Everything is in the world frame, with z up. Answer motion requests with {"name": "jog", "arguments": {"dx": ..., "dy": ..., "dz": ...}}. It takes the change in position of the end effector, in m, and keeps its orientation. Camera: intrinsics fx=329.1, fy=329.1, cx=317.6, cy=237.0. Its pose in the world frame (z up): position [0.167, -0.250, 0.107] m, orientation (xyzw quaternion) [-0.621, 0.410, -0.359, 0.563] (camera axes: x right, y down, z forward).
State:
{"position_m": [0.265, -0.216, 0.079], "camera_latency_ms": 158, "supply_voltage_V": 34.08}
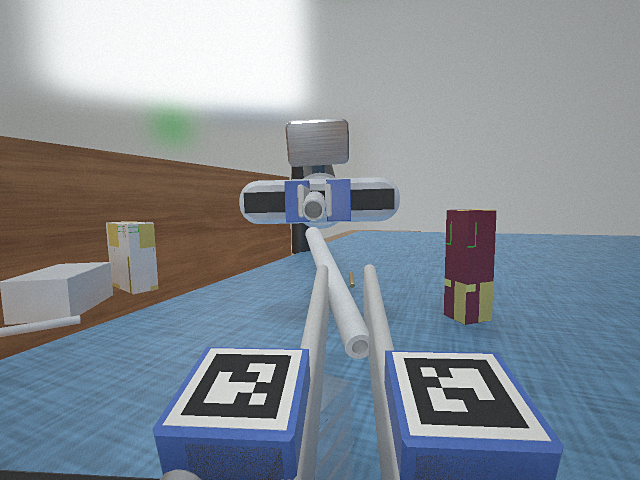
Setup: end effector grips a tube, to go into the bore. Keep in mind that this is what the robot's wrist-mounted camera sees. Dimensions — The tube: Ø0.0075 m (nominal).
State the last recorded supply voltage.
34.08 V

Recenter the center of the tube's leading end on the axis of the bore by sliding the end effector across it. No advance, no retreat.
{"name": "jog", "arguments": {"dx": -0.002, "dy": -0.001, "dz": 0.012}}
